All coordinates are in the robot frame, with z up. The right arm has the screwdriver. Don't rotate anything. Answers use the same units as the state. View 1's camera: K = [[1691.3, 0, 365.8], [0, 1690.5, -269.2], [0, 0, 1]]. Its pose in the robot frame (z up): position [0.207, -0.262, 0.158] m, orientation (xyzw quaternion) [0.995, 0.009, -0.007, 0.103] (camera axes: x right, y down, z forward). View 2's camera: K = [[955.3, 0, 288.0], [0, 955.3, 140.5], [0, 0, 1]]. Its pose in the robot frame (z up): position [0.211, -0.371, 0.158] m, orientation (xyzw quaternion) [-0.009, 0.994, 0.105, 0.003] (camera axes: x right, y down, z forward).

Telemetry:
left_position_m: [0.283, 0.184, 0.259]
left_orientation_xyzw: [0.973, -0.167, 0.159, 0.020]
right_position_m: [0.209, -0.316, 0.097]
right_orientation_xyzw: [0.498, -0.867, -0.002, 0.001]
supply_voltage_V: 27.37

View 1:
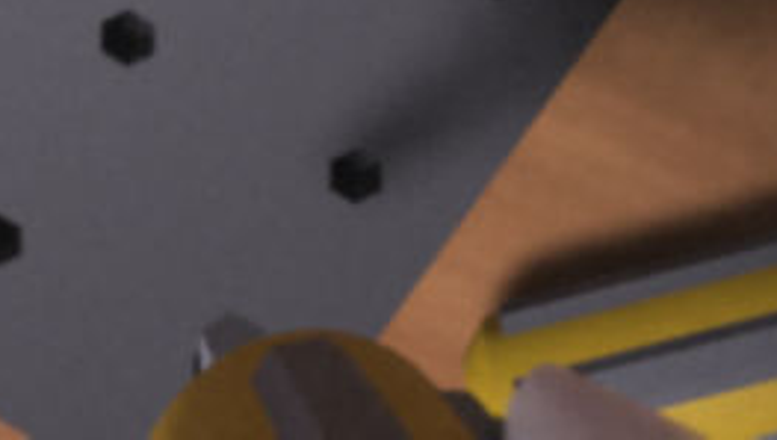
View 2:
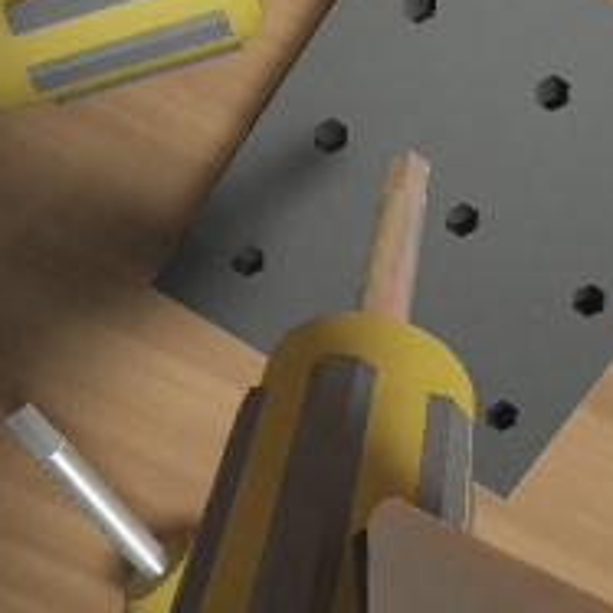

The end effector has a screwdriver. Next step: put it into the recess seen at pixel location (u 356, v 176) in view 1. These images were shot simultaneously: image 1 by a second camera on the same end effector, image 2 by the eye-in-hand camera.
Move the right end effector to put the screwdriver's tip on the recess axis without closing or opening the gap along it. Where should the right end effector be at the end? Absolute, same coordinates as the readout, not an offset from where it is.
[0.219, -0.314, 0.097]
